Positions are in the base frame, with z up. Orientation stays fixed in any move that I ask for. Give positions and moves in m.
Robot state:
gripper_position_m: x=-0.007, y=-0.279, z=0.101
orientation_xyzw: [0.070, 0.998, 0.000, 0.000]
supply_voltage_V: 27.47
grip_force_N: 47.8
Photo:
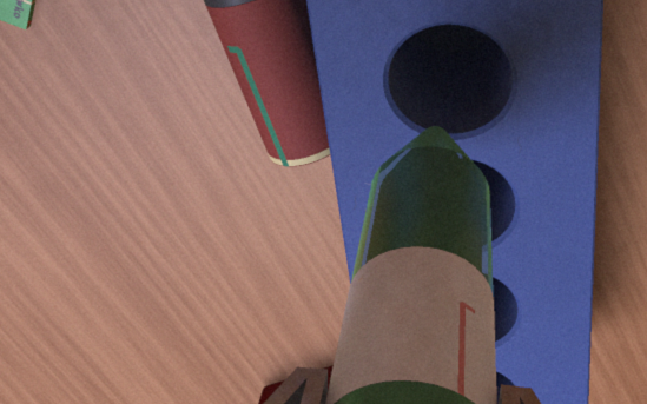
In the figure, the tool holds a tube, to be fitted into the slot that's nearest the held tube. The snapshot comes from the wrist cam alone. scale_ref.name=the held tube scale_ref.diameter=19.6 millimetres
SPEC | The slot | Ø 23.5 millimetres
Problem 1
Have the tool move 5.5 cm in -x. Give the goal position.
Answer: x=-0.062, y=-0.279, z=0.101
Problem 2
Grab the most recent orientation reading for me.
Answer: [0.070, 0.998, 0.000, 0.000]
